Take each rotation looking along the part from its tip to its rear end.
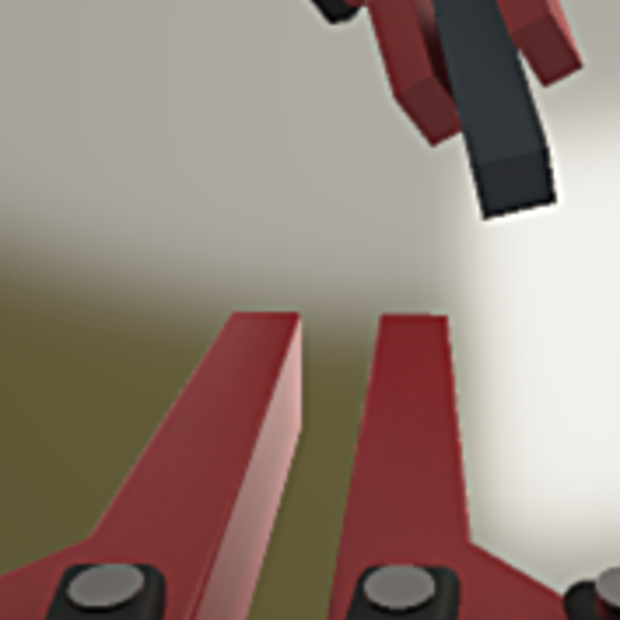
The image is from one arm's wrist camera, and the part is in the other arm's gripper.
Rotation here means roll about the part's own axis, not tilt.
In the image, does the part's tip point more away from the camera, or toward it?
Toward
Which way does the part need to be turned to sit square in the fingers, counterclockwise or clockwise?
Counterclockwise
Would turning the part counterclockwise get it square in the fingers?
Yes
